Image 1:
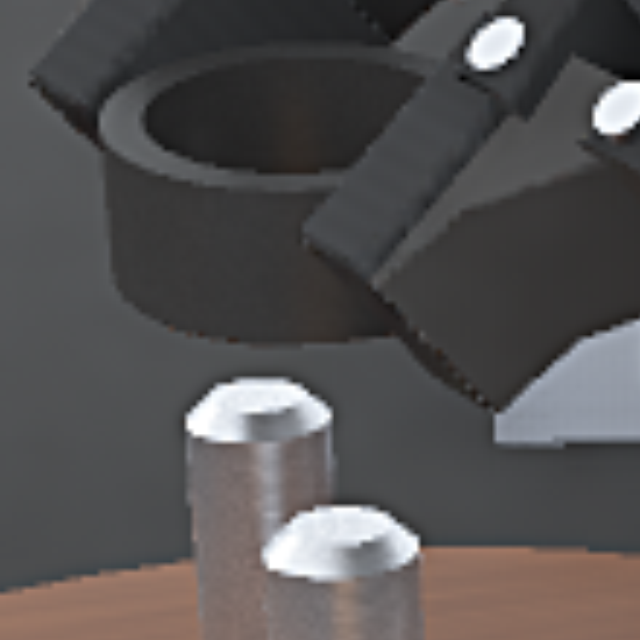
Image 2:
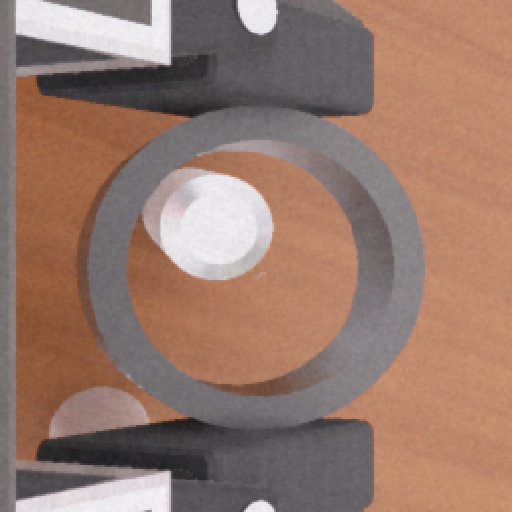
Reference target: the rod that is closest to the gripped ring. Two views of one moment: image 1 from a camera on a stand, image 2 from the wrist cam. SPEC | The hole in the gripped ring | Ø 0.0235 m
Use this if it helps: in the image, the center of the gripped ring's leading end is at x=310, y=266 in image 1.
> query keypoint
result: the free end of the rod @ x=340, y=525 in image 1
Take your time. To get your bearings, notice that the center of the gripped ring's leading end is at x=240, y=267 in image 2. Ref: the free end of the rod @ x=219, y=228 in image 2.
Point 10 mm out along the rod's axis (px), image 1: x=332, y=405
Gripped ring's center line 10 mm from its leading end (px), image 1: x=302, y=145
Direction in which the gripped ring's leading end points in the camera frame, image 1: [-0.04, 0.87, 0.49]
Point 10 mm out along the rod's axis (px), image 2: x=230, y=234
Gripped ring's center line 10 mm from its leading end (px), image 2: x=261, y=267
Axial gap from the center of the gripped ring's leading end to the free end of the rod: 21 mm
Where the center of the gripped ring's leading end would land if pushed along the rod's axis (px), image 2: x=216, y=250
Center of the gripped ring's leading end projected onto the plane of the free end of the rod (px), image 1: x=325, y=515
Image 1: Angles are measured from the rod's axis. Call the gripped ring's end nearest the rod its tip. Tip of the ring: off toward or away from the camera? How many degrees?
Away, 6°
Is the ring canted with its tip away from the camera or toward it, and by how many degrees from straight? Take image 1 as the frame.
Tip away from the camera, 6°
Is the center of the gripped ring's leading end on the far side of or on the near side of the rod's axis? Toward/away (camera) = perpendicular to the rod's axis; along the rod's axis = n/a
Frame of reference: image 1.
Far side
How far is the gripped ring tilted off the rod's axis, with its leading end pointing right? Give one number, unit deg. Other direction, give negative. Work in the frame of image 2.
-4
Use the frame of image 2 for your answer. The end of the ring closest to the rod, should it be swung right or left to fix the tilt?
It should be swung right.
